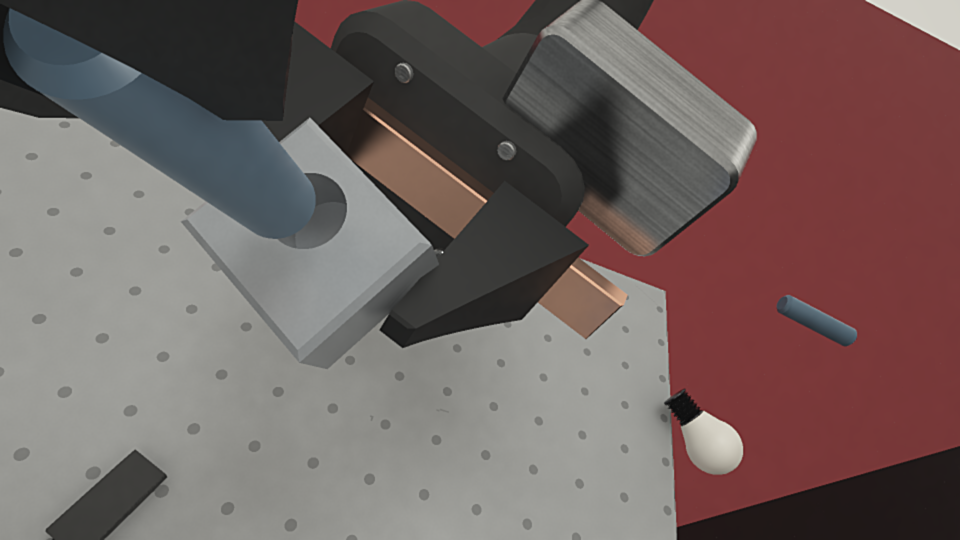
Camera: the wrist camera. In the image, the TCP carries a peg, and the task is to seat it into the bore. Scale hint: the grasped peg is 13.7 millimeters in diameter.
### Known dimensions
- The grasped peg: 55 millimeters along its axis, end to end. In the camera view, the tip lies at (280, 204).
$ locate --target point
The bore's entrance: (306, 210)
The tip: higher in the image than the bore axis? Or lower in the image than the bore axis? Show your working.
Tip at (280, 204), bore at (306, 210)
Gap along the axis ≈ 11.1 mm
Pushed straight in, it lands at (301, 224)
Its miss has a component of 14.2 px toward the bottom of the picture
Scale that way ≈ 4.7 px/mm
Offset = 14.2 / 4.7 = 3.0 mm
So: Lower
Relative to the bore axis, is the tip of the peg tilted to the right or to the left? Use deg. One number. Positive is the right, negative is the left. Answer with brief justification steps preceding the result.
Tip at (280, 204)
30 mm back along its center line: (205, 136)
If it were straight, that would be at (193, 121)
The difference has a component of 13.1 px to the right
At about 7.68 px/mm, that's 13.1 / 7.68 = 1.7 mm
Its tail end leans asin(1.7 / 30) = 3° that way, so its tip points to the left
So: -3
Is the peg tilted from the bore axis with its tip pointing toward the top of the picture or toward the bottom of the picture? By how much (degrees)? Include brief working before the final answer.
Tip at (280, 204)
30 mm back along its center line: (205, 136)
If it were straight, that would be at (193, 121)
The difference has a component of 14.3 px toward the bottom of the picture
At about 7.12 px/mm, that's 14.3 / 7.12 = 2.0 mm
Its tail end leans asin(2.0 / 30) = 4° that way, so its tip points toward the top of the picture
So: Up, 4°
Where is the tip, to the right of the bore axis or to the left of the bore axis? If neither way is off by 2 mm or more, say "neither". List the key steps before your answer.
Tip at (280, 204), bore at (306, 210)
Gap along the axis ≈ 11.1 mm
Pushed straight in, it lands at (301, 224)
Its miss has a component of 4.4 px to the left
Scale that way ≈ 4.91 px/mm
Offset = 4.4 / 4.91 = 0.9 mm
So: neither
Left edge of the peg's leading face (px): (253, 204)
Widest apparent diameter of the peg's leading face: 54 px
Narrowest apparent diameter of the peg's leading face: 50 px
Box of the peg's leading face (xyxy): [253, 179, 307, 230]
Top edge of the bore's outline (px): (309, 172)
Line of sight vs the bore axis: 27°
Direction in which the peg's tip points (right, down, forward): [-0.03, 0.18, 0.98]
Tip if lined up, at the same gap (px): (286, 189)
